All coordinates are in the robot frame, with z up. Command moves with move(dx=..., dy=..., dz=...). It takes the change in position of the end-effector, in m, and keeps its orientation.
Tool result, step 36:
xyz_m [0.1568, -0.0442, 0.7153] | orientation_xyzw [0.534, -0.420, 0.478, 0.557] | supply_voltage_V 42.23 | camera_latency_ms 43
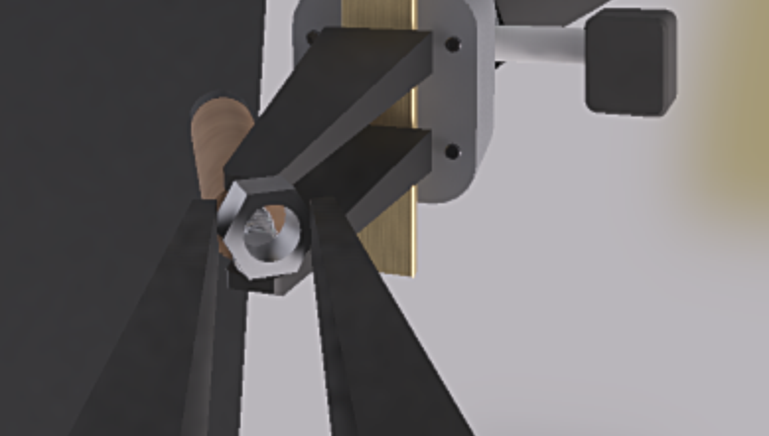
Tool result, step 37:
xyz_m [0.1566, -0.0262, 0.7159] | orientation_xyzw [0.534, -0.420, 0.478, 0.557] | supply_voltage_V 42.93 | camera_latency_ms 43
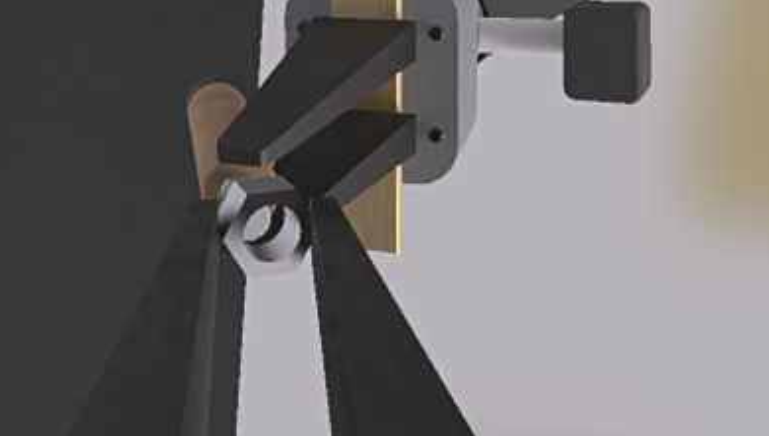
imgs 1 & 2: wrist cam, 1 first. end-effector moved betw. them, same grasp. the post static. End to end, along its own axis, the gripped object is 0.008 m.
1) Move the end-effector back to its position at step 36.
move(dx=0.0002, dy=-0.0180, dz=-0.0006)

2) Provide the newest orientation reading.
[0.534, -0.420, 0.478, 0.557]
